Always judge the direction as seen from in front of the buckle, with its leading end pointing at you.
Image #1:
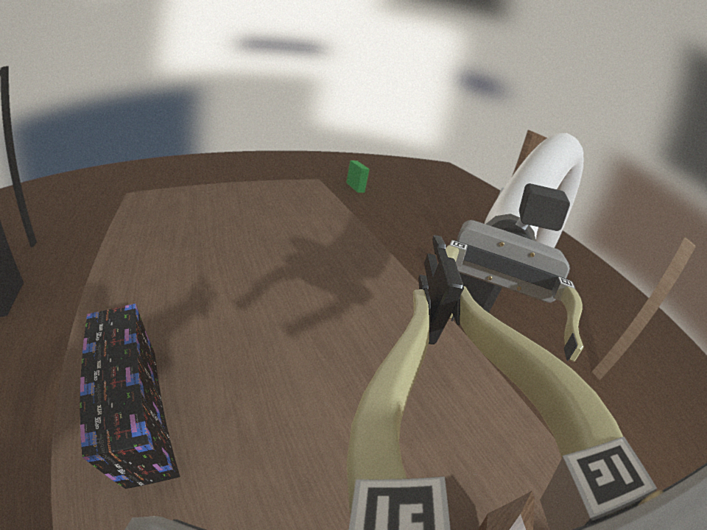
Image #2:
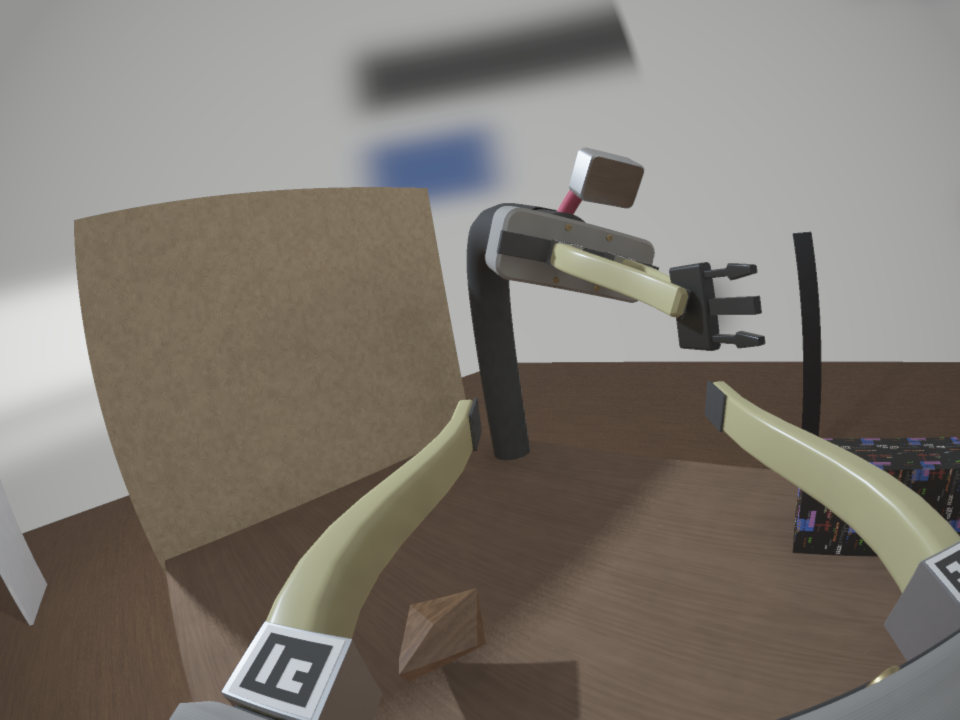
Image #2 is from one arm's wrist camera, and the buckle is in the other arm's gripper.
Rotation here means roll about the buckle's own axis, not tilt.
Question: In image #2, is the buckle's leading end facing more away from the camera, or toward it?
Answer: toward

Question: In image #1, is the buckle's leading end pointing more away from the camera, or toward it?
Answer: away

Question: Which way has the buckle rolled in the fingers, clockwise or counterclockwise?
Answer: counterclockwise
